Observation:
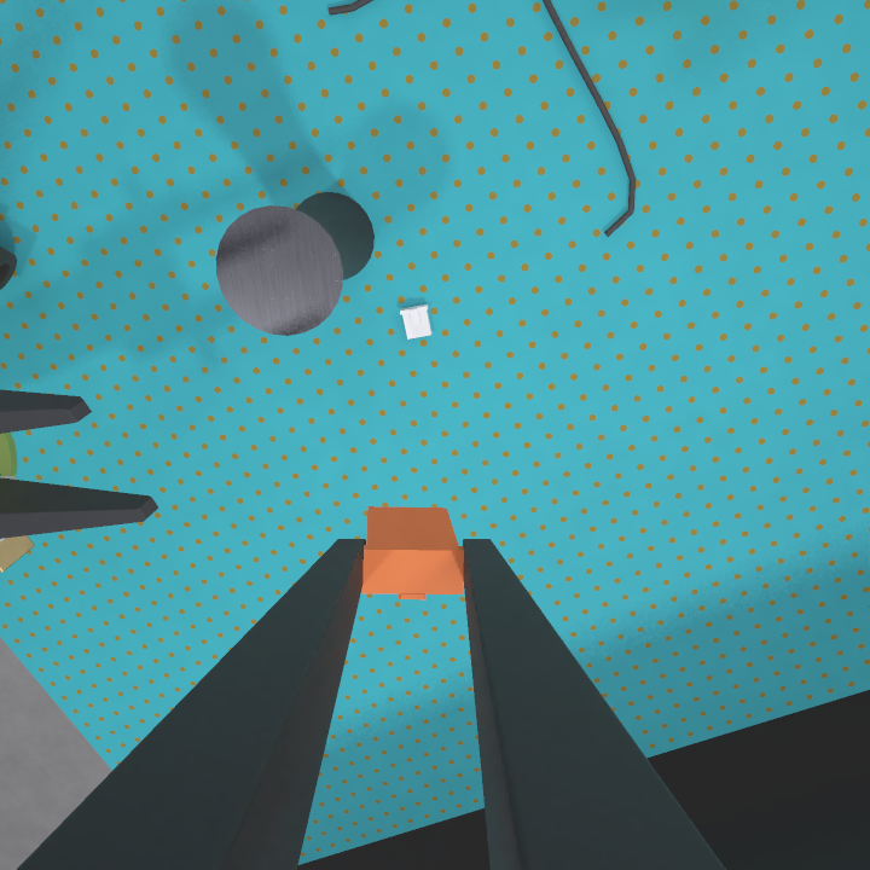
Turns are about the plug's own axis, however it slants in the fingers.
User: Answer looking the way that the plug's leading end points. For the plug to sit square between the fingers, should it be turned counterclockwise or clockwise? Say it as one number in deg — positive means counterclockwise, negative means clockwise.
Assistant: 3
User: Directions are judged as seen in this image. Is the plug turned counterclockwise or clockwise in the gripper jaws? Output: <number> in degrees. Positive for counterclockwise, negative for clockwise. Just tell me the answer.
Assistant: -3
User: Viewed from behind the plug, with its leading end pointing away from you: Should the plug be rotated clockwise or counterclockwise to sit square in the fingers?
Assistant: Counterclockwise
